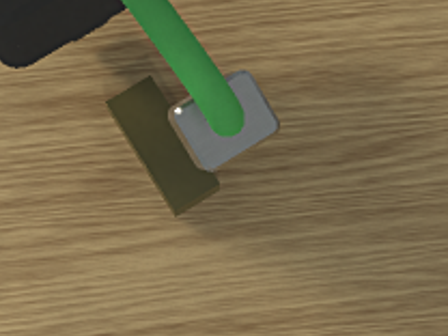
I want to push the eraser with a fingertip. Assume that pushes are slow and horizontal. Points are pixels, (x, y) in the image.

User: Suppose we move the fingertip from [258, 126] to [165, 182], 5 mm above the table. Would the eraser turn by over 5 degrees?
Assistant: Yes

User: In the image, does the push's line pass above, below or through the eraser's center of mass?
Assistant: Below it

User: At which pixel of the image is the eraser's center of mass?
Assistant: [162, 146]

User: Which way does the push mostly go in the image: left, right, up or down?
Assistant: left
